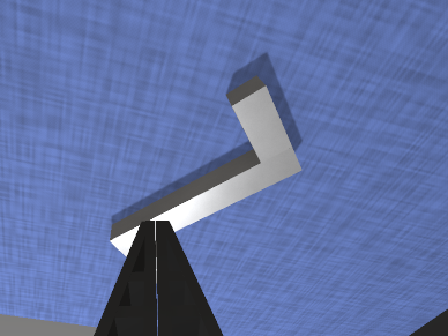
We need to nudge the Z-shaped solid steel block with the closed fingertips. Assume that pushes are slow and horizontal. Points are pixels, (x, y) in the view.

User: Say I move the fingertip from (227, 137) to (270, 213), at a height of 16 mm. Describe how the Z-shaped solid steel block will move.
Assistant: It slides, and turns clockwise by about 30° (seen from above).
